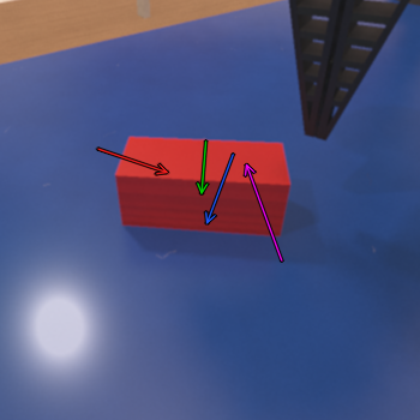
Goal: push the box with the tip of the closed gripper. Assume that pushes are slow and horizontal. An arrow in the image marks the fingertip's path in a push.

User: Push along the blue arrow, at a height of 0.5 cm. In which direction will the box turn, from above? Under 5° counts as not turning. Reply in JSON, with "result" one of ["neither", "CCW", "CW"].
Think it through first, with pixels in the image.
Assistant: The push goes from [233, 154] to [207, 222].
In the image, it goes mostly down.
The center of mass is at [201, 184]. Projected to the push's height, it's at [201, 199].
The push's line passes right of the center of mass.
Pushing down, right of the center of mass, turns it clockwise.
Answer: {"result": "CW"}
